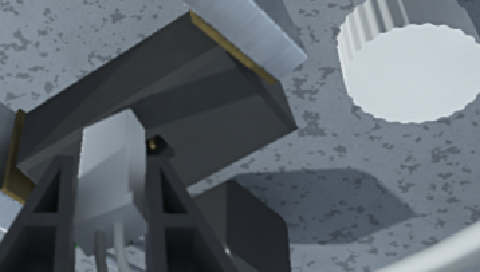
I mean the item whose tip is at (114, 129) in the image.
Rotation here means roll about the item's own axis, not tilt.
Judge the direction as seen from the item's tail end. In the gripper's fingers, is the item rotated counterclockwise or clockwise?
Counterclockwise
